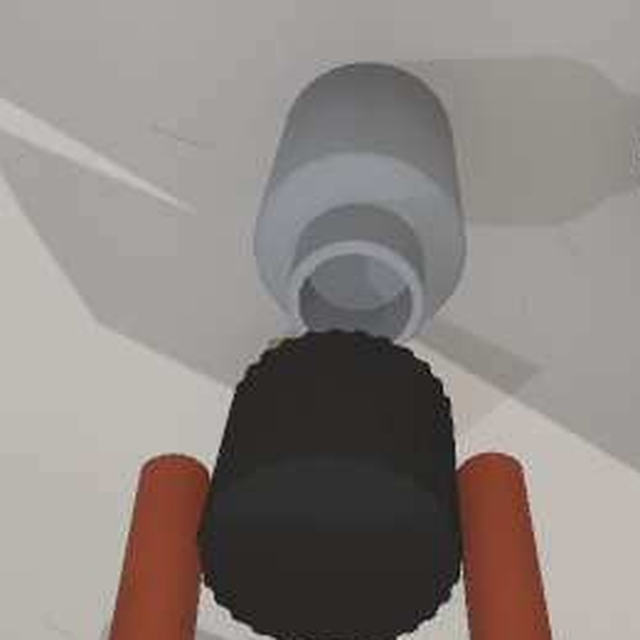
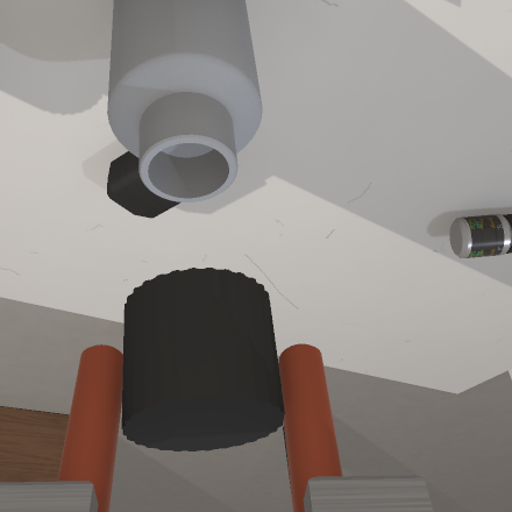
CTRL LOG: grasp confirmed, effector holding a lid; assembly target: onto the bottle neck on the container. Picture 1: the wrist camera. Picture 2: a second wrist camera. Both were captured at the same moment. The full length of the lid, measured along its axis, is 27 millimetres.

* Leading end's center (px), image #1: [341, 423]
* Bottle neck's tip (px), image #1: [355, 304]
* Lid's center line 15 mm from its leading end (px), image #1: [335, 493]
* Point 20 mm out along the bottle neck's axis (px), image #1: [350, 368]
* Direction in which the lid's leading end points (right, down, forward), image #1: [0.01, -0.50, 0.87]
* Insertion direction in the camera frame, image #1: [0.01, -0.51, 0.86]
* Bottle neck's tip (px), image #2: [188, 172]
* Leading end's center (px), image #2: [197, 307]
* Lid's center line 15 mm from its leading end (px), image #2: [201, 370]
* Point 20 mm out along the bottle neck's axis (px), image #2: [192, 235]
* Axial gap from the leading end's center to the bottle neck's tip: 37.9 mm
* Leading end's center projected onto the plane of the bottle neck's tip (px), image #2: [190, 179]
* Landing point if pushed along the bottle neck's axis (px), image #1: [353, 291]

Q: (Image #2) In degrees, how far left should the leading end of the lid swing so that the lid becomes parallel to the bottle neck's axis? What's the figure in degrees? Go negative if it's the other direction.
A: -0.2

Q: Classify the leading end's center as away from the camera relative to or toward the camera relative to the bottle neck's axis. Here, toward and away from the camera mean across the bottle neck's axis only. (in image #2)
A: Away

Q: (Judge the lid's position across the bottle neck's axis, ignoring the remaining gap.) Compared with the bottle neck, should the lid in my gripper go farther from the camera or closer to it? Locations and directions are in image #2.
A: It should go closer to the camera.
